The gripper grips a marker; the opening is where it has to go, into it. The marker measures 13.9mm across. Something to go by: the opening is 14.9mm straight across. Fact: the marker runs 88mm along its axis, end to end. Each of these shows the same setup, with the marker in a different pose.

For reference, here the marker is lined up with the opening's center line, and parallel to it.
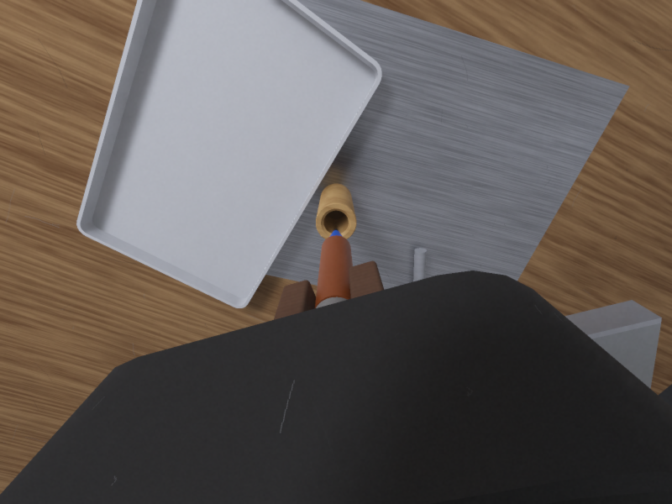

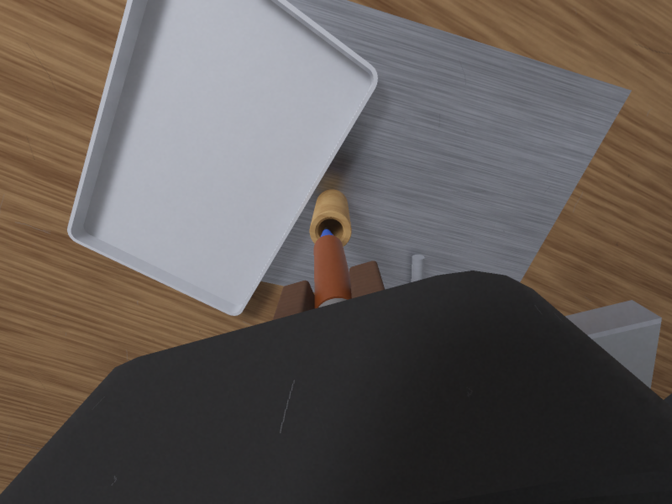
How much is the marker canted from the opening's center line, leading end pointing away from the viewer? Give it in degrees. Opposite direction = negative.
0

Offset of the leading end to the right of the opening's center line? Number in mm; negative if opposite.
-2.8

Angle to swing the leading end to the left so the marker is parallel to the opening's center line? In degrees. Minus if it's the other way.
-4

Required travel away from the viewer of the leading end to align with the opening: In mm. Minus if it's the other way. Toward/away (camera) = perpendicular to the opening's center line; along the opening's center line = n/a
3.5
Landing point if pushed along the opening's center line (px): (326, 225)
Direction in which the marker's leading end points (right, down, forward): [-0.08, -0.42, 0.91]

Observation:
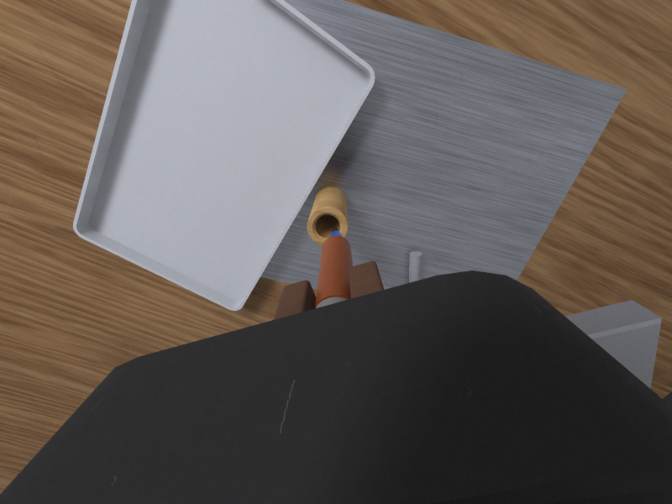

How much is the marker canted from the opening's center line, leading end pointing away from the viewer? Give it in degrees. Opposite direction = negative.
0

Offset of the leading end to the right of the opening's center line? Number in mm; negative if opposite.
5.2

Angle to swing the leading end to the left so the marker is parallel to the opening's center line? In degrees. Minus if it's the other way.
-1

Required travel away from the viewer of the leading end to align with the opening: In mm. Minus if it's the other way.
2.2
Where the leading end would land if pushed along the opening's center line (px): (336, 224)
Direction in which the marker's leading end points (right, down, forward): [0.00, -0.40, 0.91]

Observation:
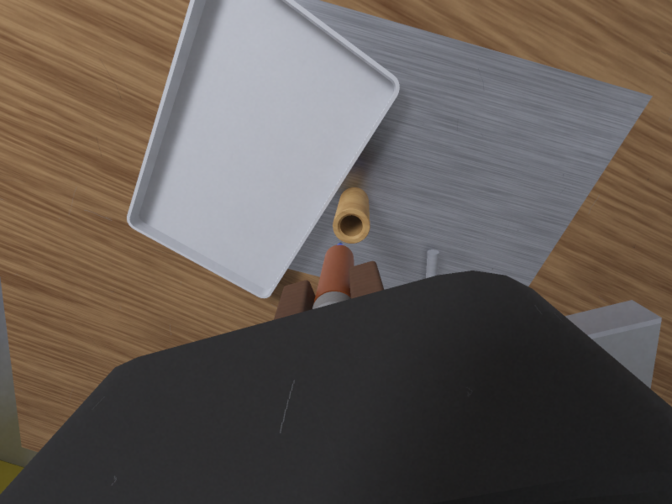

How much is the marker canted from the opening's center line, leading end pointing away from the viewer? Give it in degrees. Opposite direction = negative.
9

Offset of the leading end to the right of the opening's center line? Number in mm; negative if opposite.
-5.0

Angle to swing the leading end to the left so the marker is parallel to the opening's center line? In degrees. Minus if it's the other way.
-2
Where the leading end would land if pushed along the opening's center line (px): (343, 226)
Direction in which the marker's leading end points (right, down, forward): [0.04, -0.29, 0.96]

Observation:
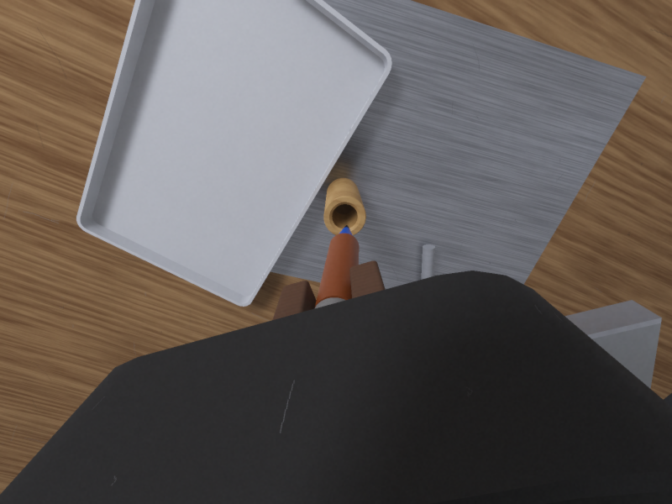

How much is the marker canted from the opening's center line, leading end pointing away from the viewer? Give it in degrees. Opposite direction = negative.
-1

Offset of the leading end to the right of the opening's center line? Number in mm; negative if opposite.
0.6

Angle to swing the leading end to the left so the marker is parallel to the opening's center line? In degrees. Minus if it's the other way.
5

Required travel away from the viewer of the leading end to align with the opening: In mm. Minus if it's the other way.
-3.1
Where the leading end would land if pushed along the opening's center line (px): (346, 222)
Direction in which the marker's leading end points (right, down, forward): [0.08, -0.43, 0.90]

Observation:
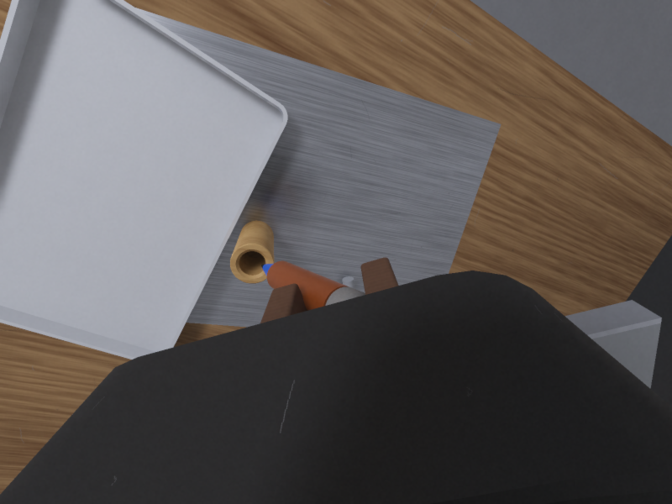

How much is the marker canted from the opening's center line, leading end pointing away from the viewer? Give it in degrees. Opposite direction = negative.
13

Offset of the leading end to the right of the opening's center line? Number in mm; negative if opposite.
5.4

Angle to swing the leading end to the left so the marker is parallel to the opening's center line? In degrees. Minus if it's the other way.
-18

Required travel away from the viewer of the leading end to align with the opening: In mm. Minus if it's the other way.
3.4
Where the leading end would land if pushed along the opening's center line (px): (262, 260)
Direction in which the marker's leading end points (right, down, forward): [-0.53, -0.13, 0.84]

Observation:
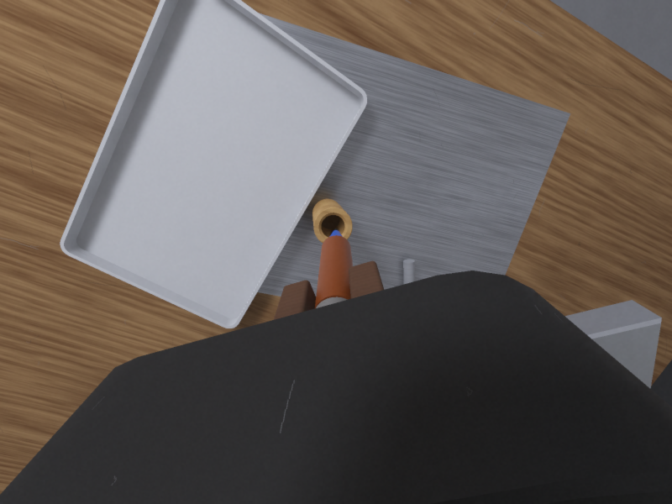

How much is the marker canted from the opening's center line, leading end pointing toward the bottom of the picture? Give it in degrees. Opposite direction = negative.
-9

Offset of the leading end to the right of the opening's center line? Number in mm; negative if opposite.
0.1

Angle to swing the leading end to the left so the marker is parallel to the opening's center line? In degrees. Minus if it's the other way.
5

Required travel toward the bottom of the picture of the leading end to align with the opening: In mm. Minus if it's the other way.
2.1
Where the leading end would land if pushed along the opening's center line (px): (333, 223)
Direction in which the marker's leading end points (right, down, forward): [0.00, -0.41, 0.91]

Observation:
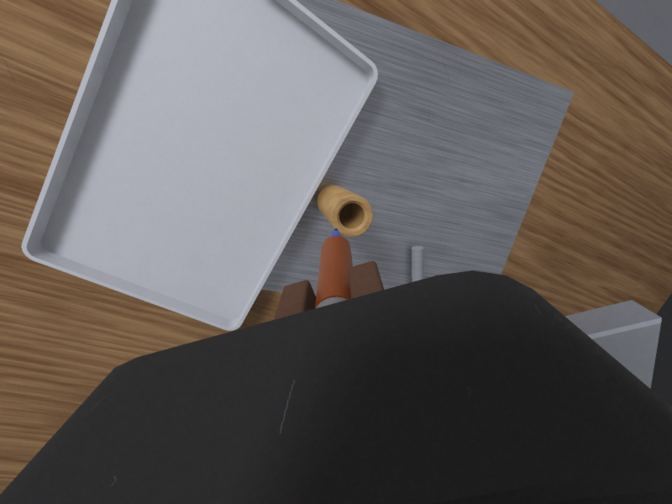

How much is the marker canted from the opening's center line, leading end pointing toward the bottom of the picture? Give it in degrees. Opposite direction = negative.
-6

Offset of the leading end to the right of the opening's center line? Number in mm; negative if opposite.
-10.2

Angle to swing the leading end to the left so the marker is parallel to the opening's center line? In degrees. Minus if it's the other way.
11

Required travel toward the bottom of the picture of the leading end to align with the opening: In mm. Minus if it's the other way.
-6.3
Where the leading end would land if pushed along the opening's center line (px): (335, 228)
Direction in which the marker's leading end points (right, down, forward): [0.00, -0.41, 0.91]
